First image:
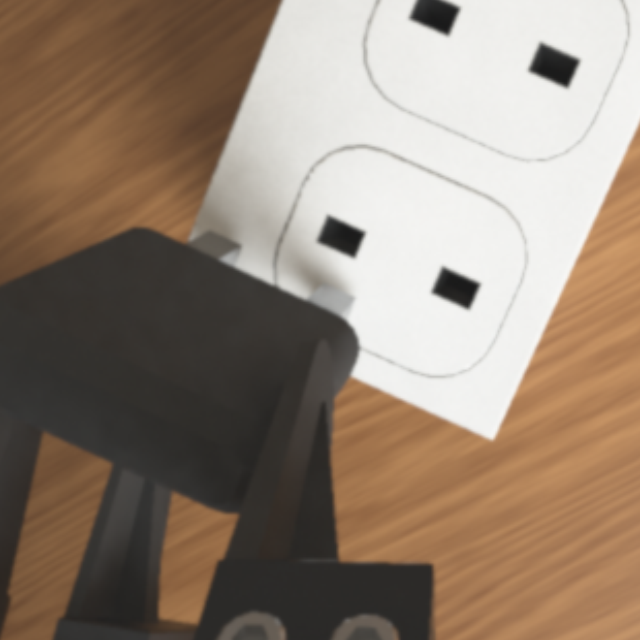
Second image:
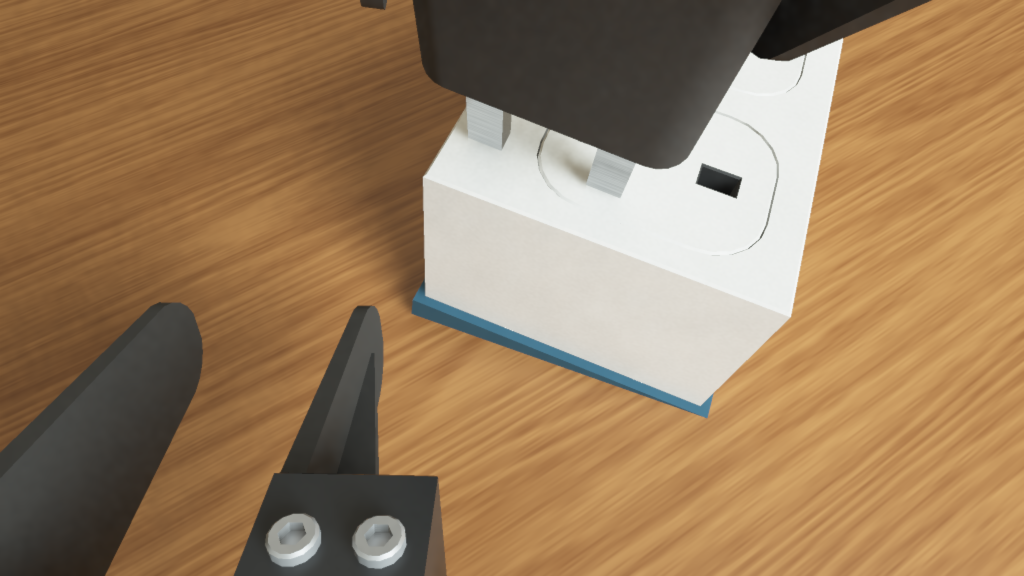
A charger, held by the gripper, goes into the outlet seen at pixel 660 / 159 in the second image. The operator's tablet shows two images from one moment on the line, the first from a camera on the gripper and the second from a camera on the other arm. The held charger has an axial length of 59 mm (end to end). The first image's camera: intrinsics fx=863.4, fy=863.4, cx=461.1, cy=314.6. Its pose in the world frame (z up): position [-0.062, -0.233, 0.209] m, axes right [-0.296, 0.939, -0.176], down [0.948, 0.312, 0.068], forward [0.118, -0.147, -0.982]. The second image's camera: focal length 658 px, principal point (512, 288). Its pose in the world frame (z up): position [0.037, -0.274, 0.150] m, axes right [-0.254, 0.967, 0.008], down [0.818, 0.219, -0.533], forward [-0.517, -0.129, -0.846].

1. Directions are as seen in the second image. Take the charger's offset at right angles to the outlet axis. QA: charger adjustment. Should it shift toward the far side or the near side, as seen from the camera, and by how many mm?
Far side, 9 mm

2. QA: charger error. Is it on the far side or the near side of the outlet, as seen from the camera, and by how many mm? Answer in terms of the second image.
Near side, 9 mm

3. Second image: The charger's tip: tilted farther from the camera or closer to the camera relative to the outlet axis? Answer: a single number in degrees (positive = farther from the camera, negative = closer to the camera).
+13

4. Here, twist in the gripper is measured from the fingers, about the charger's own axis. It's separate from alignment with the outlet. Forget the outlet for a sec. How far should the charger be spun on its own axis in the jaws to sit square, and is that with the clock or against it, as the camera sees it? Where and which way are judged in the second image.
22 degrees against the clock

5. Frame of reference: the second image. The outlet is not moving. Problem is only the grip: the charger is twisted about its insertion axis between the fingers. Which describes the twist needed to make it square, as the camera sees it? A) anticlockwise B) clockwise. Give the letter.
A
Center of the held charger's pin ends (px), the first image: (280, 273)
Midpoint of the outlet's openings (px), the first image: (398, 262)
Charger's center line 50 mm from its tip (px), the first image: (136, 385)
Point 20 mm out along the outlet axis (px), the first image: (377, 269)
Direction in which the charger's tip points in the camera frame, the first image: [0.16, -0.32, 0.94]
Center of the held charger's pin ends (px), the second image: (547, 159)
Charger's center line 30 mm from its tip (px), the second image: (567, 47)
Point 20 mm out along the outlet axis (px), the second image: (699, 72)
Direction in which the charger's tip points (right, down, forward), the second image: [-0.04, 0.30, 0.95]
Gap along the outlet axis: 1 mm
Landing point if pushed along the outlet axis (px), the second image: (546, 163)
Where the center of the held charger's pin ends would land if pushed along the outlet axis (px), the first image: (282, 272)

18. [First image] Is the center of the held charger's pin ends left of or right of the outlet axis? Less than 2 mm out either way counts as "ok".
Left

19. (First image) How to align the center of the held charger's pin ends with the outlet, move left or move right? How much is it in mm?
Right, 21 mm
